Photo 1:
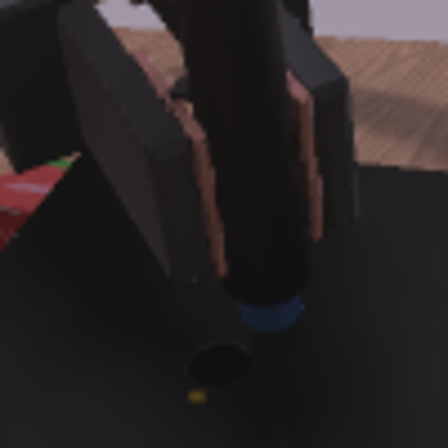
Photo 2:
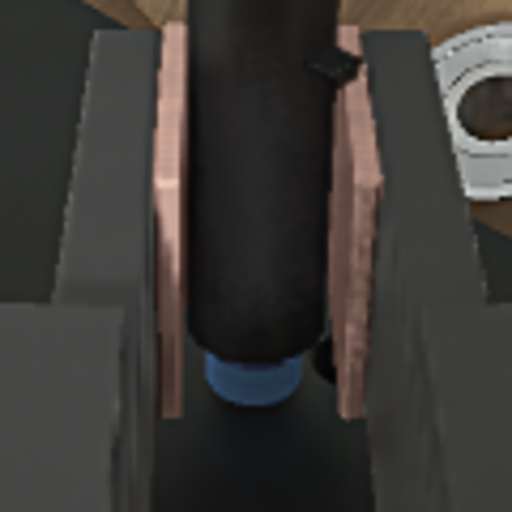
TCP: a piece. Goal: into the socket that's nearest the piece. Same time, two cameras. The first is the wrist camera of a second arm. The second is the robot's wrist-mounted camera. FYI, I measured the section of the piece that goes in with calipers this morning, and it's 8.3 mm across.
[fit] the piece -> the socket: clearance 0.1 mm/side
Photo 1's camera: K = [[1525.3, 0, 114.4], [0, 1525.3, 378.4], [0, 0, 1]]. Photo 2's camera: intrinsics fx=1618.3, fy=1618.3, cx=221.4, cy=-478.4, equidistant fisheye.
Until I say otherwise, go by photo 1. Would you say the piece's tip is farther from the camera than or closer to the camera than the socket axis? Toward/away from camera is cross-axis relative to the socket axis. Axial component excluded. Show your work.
Photo 1: tip at (271, 311), socket at (219, 362)
Photo 2: tip at (253, 376), socket at (361, 355)
Let g be the gap along the axis, d the offset away from photo 1's camera, and s the offset to the right in photo 1
s ≈ 8.3 mm
In photo 1 it looks 5.5 mm out along the axis: 0.77 g + 0.64 d - 0.02 s = 5.5
In photo 2 it looks -2.5 mm out along the axis: 0.71 g - 0.7 d + 0.12 s = -2.5
Solving: g = 1.7 mm, d = 6.8 mm
=> farther

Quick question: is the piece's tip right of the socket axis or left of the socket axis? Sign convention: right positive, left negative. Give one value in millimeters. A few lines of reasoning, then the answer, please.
Tip at (271, 311), socket at (219, 362)
Gap along the axis ≈ 1.7 mm
Pushed straight in, it lands at (273, 320)
Its miss has a component of 60.5 px right
Scale that way ≈ 7.3 px/mm
Offset = 60.5 / 7.3 = 8.3 mm
=> 8.3

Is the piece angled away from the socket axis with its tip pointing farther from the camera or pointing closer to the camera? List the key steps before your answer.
Tip at (271, 311)
30 mm back along its center line: (245, 136)
If it were straight, that would be at (242, 126)
The difference has a component of 9.8 px closer to the camera
At about 4.25 px/mm, that's 9.8 / 4.25 = 2.3 mm
Its tail end leans asin(2.3 / 30) = 4° that way, so its tip points farther from the camera
=> farther

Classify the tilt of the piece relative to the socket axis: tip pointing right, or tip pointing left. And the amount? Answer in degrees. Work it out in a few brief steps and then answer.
Tip at (271, 311)
30 mm back along its center line: (245, 136)
If it were straight, that would be at (242, 126)
The difference has a component of 1.2 px right
At about 8.04 px/mm, that's 1.2 / 8.04 = 0.1 mm
Its tail end leans asin(0.1 / 30) = 0° that way
=> 0°

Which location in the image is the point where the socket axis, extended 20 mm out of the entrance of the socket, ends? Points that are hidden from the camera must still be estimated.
(196, 244)

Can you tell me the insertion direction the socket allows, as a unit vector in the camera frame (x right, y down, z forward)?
[0.19, 0.75, 0.64]

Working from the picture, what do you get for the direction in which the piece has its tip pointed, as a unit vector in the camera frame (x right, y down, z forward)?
[0.18, 0.69, 0.70]

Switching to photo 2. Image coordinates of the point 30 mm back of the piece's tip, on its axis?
(260, 99)

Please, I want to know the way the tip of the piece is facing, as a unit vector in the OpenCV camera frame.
[-0.01, 0.98, 0.19]

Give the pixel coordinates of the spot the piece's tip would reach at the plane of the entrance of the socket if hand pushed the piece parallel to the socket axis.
(253, 389)

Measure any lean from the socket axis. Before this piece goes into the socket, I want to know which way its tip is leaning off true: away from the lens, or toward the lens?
Toward the lens

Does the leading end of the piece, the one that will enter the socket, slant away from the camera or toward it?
toward

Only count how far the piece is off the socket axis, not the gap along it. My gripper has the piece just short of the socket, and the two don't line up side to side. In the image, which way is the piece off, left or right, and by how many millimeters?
Left, 9.6 mm
